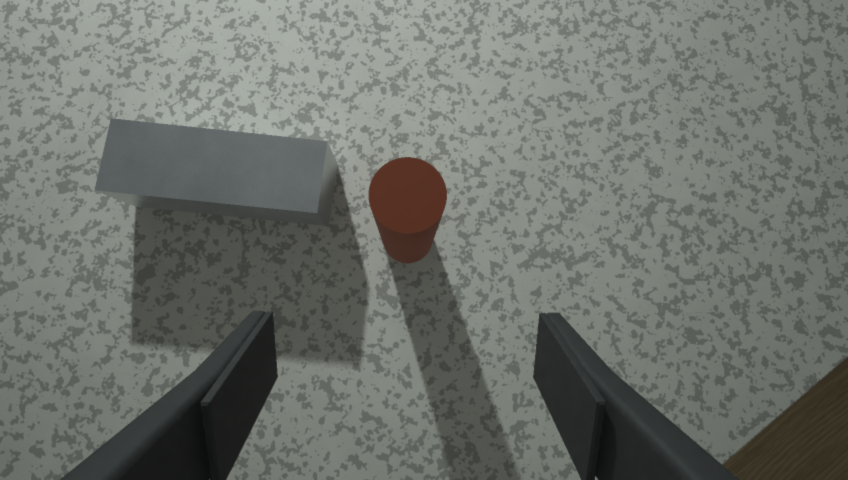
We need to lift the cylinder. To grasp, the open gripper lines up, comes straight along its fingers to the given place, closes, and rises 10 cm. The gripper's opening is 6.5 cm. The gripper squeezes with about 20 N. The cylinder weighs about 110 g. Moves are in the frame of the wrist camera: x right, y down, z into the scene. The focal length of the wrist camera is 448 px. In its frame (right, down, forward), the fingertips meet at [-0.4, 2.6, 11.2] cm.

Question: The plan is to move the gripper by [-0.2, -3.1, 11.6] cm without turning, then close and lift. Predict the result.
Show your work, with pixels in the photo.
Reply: Open fingertips: [346, 231] and [474, 232]
Their height above the table: 9.1 cm
Way in: clear.
The fingers overlap it by 2.8 cm from their tips.
Width at the pads: 3.3 cm
Once gripped, the pads press on it about 15° from head-on.
Weight: about 110 g
Center of mass: [407, 221]
The pads can hold that.
Answer: It's held firmly, and lifts cleanly.
